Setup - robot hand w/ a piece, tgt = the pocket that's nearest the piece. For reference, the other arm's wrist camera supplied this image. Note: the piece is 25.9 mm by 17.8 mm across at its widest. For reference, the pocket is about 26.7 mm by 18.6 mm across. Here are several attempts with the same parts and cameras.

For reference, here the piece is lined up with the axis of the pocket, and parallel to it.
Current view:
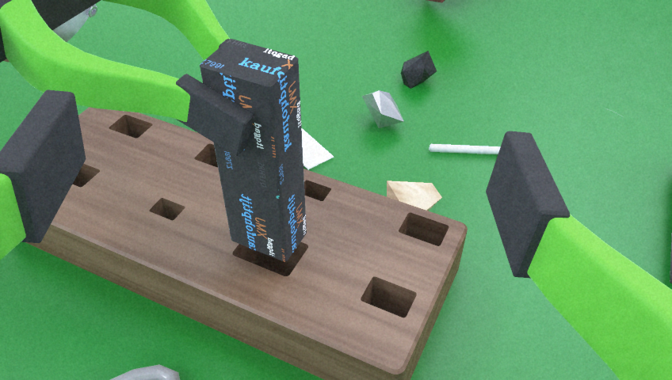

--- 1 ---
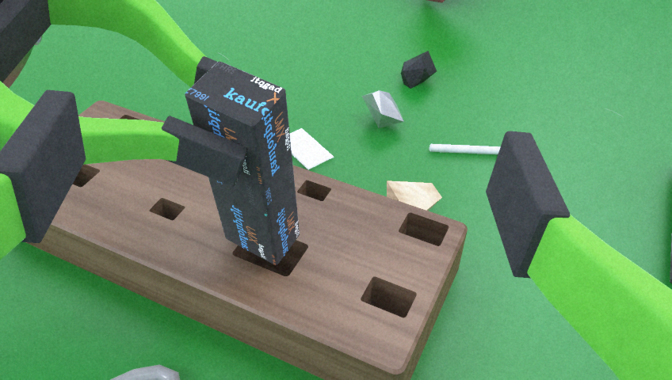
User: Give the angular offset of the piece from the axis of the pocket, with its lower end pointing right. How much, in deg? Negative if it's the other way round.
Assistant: 2

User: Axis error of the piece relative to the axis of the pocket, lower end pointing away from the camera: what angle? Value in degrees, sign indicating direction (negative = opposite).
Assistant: 9

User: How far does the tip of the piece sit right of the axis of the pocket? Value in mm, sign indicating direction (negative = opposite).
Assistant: -3

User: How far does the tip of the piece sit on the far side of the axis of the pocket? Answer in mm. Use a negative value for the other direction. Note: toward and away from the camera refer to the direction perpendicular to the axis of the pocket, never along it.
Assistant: 4
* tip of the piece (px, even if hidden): [262, 236]

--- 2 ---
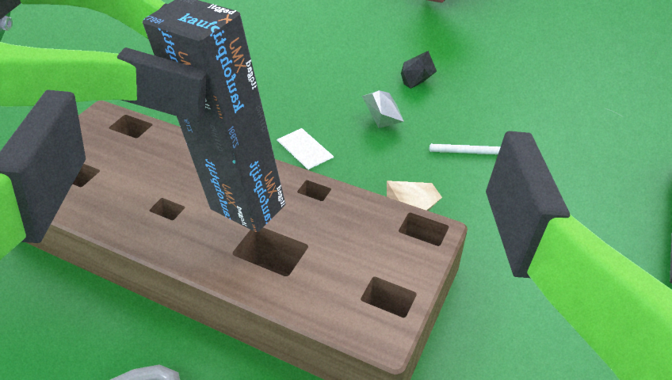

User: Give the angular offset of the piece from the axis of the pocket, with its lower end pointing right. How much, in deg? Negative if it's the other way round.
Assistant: 6

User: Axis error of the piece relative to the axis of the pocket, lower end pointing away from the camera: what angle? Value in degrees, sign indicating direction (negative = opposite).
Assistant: -2

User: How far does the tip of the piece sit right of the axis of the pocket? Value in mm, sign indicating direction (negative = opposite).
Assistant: -7

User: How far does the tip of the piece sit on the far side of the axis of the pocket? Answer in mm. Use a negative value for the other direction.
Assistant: 5
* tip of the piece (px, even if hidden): [248, 207]

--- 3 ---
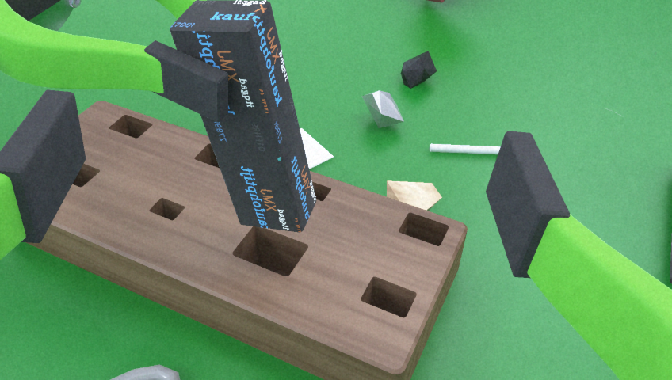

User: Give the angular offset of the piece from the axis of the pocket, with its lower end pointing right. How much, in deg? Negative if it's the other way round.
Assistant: 8

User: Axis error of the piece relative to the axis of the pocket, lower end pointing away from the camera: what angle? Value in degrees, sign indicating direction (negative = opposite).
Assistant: -3

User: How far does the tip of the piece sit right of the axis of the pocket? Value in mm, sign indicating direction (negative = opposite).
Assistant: 5

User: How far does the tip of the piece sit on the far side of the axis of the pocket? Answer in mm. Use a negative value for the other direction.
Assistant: -3
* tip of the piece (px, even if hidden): [278, 213]
